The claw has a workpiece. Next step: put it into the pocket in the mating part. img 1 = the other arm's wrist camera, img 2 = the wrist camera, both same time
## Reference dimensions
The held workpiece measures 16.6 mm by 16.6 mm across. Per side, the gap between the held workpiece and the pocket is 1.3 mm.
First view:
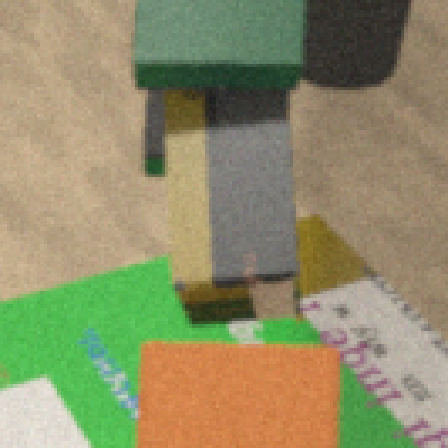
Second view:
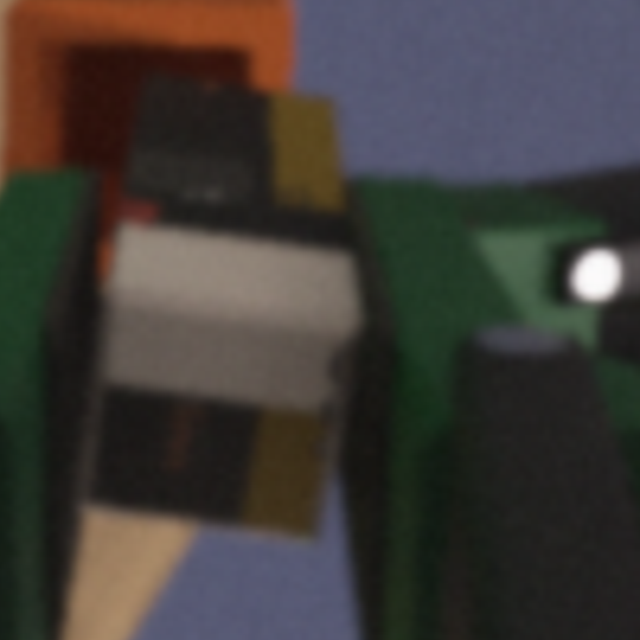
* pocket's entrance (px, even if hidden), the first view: (239, 372)
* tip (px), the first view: (239, 304)
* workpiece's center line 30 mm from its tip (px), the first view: (229, 106)
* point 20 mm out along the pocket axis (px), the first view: (245, 243)
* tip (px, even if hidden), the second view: (225, 171)
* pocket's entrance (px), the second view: (144, 146)
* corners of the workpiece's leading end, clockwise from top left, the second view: (153, 80), (322, 103), (295, 260), (132, 237)
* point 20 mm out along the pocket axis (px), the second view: (131, 197)
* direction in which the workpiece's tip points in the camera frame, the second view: [0.10, -0.37, 0.92]
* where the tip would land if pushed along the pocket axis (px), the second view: (226, 153)
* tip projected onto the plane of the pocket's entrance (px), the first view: (237, 356)
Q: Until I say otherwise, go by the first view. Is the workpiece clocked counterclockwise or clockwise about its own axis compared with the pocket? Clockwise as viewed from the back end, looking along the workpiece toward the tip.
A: clockwise
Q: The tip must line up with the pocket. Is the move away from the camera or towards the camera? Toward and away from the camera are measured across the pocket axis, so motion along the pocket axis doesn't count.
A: away
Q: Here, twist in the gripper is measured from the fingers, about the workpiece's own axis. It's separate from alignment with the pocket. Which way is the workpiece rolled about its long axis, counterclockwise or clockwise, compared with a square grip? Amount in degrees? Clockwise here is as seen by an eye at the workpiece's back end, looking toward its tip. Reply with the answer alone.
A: clockwise, 7 degrees
